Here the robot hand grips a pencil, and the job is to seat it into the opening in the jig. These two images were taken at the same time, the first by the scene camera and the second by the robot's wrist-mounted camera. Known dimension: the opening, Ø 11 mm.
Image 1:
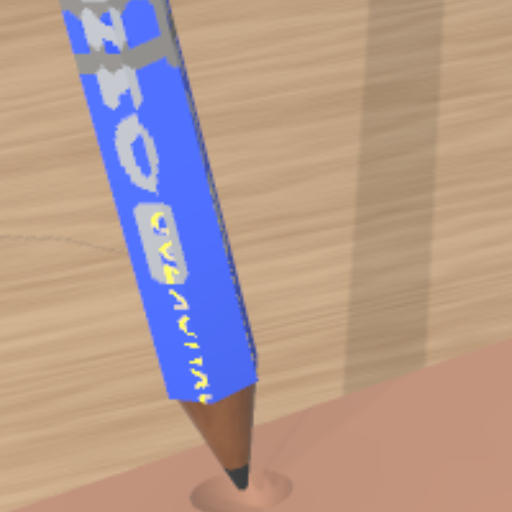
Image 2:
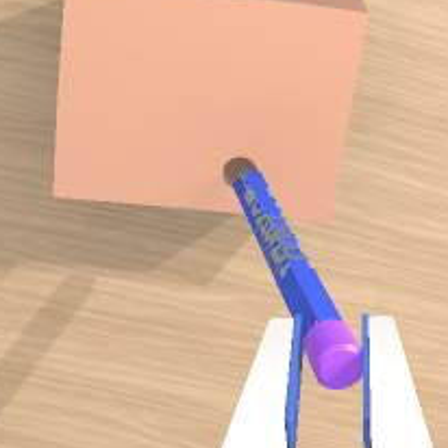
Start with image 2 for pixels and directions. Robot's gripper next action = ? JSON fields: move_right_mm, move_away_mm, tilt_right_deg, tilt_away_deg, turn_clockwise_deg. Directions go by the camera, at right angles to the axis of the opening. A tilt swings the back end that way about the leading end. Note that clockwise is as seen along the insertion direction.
{"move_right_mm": -0.7, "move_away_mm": 1.4, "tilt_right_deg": -9, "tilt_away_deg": 3, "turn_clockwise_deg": 0}
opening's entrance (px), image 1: (241, 492)
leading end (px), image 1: (242, 487)
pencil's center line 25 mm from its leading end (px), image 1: (188, 282)
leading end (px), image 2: (242, 170)
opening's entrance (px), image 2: (240, 173)
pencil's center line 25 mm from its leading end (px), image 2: (256, 198)
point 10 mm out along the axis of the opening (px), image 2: (240, 185)
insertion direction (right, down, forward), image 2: [-0.14, -0.53, 0.83]
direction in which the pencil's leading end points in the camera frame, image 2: [-0.29, -0.48, 0.83]
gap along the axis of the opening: 1.2 mm
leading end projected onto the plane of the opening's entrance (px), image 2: (242, 169)
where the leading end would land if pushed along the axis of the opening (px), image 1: (244, 497)

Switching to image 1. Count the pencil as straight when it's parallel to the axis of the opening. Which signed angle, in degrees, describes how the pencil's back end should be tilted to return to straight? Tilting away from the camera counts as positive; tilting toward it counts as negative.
+7°

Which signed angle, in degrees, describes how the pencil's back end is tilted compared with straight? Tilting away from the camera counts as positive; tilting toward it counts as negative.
-7°
